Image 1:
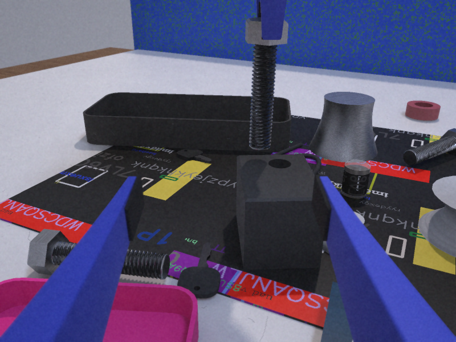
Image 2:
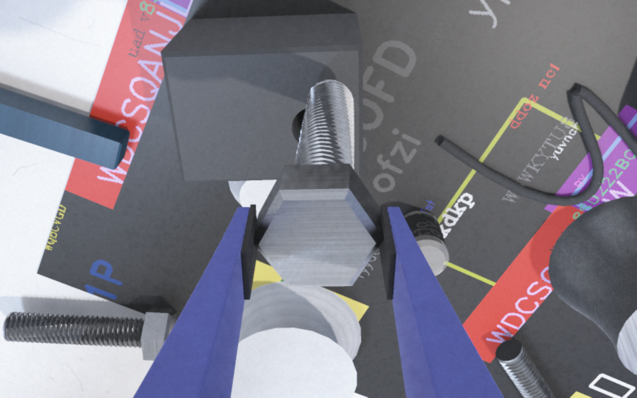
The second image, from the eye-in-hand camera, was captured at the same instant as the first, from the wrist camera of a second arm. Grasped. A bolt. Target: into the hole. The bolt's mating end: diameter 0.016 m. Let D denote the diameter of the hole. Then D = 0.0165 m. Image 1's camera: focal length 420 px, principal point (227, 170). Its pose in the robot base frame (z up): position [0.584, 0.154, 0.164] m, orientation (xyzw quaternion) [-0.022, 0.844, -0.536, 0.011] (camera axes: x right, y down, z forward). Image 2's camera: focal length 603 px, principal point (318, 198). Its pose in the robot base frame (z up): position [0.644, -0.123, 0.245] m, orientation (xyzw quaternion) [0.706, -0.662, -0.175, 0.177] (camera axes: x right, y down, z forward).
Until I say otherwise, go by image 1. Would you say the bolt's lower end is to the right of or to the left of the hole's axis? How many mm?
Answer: Left, 15.0 mm
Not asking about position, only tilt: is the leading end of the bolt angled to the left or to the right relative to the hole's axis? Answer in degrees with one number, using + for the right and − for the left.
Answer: -1
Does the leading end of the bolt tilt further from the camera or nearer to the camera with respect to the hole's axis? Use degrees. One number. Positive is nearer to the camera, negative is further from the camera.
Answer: -2
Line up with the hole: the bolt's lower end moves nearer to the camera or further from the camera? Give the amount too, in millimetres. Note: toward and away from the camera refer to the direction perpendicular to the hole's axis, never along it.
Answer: Nearer, 4.0 mm
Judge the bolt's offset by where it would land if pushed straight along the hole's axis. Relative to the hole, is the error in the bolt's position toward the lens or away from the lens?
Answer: Away from the lens
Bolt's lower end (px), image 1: (259, 146)
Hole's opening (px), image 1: (279, 163)
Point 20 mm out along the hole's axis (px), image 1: (281, 137)
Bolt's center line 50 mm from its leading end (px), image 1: (263, 77)
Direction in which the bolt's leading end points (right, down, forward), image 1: [-0.02, 0.89, 0.46]
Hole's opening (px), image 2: (314, 128)
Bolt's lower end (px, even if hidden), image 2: (330, 101)
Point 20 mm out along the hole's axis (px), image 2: (313, 150)
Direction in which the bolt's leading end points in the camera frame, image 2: [0.05, -0.49, 0.87]
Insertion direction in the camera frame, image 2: [0.01, -0.48, 0.88]
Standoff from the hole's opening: 11.0 mm
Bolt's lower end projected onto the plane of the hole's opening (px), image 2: (330, 90)
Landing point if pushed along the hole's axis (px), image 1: (259, 160)
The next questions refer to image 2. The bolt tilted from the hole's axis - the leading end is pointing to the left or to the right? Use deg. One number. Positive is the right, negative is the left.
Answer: 2
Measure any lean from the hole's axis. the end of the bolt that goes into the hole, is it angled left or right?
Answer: right
